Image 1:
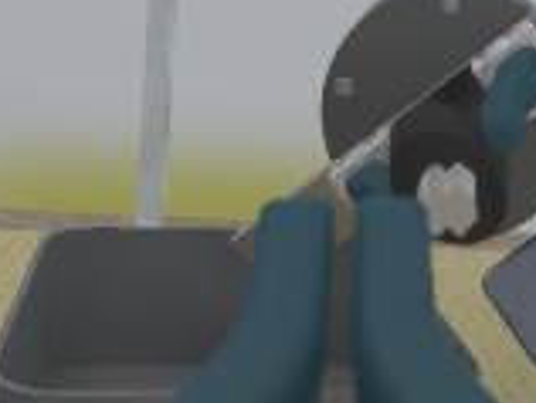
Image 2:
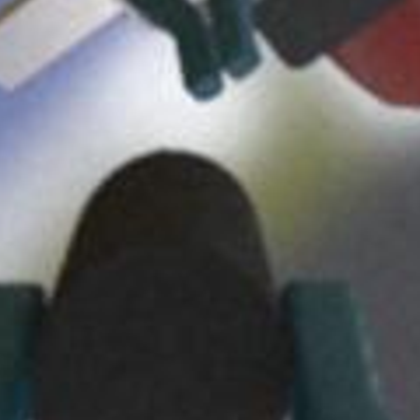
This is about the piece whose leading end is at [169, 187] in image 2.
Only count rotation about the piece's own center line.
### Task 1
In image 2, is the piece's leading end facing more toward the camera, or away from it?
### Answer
Away
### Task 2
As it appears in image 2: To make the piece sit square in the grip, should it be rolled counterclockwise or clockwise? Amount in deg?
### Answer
Counterclockwise, 10°
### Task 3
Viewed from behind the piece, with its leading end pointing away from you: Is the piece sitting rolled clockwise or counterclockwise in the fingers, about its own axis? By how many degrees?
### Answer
Clockwise, 10°
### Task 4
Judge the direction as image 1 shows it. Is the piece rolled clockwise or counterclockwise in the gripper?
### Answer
Counterclockwise
